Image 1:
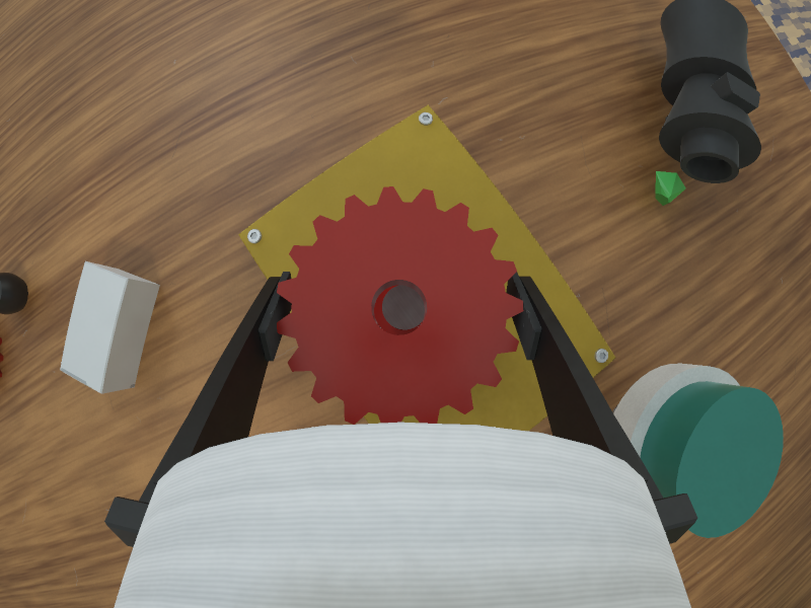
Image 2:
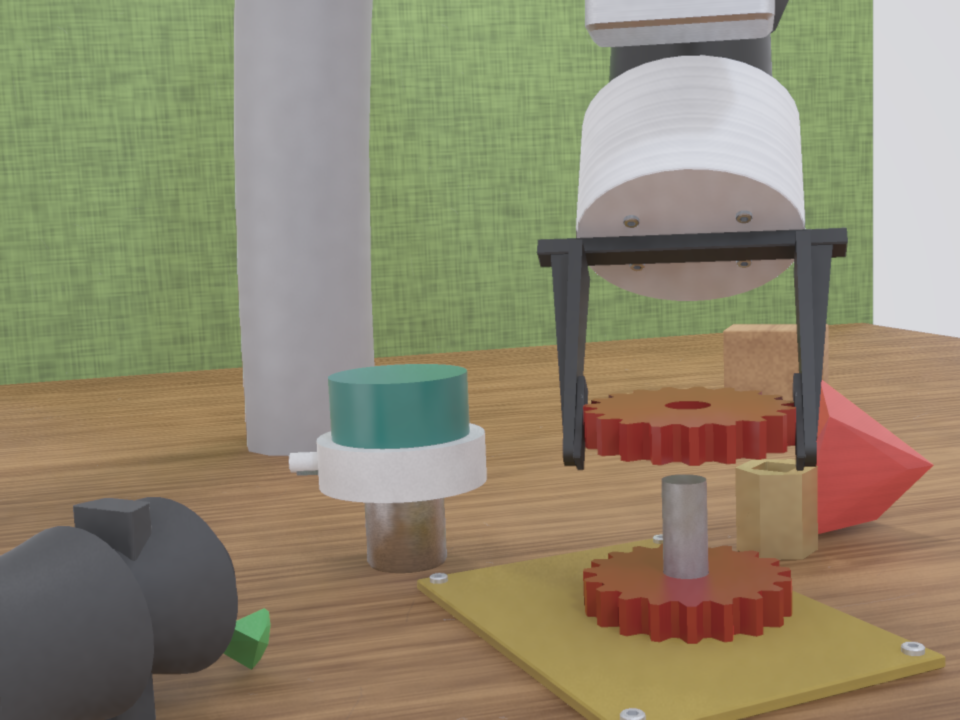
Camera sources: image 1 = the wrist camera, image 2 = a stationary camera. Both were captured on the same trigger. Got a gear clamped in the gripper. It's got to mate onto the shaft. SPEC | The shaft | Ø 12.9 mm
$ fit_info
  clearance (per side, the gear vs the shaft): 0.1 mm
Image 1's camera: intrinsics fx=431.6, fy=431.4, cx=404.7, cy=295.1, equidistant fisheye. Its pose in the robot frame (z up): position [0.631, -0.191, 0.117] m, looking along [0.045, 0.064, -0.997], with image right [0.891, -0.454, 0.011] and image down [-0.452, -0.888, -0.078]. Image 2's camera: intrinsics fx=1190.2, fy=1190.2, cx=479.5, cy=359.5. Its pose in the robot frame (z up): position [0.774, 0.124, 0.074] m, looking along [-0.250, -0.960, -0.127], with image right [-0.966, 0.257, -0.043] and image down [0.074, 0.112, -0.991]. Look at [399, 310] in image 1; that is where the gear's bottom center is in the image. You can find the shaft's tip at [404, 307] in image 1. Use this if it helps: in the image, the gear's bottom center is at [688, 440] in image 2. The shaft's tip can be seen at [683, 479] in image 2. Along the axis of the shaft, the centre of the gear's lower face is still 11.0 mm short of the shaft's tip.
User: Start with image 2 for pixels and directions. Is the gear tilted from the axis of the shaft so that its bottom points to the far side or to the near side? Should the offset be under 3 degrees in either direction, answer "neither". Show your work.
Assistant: Bottom at [688, 440]
10 mm back along its center line: [687, 406]
If it were straight, that would be at [687, 406]
The difference has a component of 0.1 px to the near side
At about 0.6 px/mm, that's 0.1 / 0.6 = 0.2 mm
Its rear end leans asin(0.2 / 10) = 1° that way, so its bottom points to the far side
=> neither
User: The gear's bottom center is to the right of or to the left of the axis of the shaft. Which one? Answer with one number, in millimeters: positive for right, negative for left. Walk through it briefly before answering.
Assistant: Bottom at [688, 440], shaft at [683, 479]
Gap along the axis ≈ 11.0 mm
Pushed straight on, it lands at [689, 478]
Its miss has a component of 5.4 px right
Scale that way ≈ 3.51 px/mm
Offset = 5.4 / 3.51 = 1.5 mm
=> 1.5
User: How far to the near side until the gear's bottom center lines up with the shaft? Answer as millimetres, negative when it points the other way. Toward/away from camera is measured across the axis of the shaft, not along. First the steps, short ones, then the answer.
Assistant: Bottom at [688, 440], shaft at [683, 479]
Gap along the axis ≈ 11.0 mm
Pushed straight on, it lands at [689, 478]
Its miss has a component of 1.0 px to the far side
Scale that way ≈ 0.8 px/mm
Offset = 1.0 / 0.8 = 1.2 mm
=> 1.2
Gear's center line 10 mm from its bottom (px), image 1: [399, 307]
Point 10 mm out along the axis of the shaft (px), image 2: [683, 445]
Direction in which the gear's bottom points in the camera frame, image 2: [0.04, 0.99, 0.15]
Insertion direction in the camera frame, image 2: [0.04, 0.99, 0.13]
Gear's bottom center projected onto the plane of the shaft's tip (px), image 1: [399, 311]
